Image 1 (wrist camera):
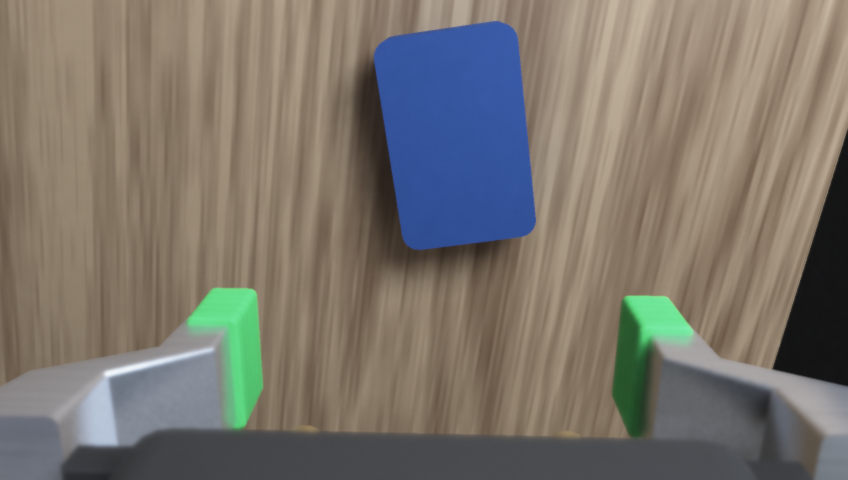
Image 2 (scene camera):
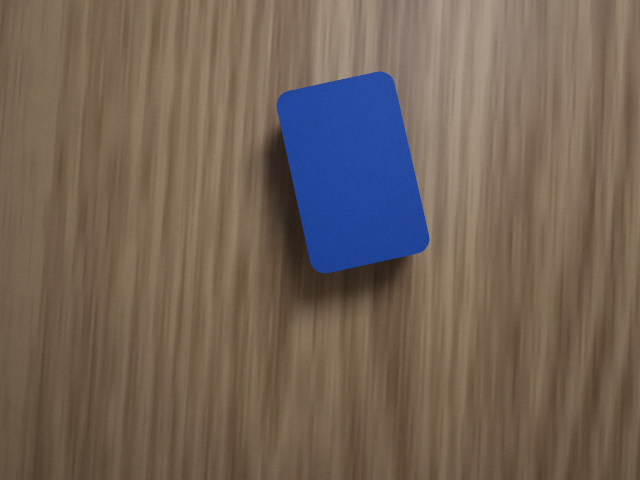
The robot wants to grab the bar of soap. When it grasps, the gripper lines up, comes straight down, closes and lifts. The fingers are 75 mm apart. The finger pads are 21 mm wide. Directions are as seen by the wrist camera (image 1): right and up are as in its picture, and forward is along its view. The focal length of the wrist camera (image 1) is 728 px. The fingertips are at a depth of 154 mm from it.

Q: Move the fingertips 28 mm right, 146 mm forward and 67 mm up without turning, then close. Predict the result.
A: A finger hits the bar of soap on the way in.

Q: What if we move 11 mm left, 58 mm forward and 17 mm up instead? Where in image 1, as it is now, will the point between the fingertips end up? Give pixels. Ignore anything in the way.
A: [397, 256]

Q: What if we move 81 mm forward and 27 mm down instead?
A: [432, 393]

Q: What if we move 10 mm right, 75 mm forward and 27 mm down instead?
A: [464, 395]
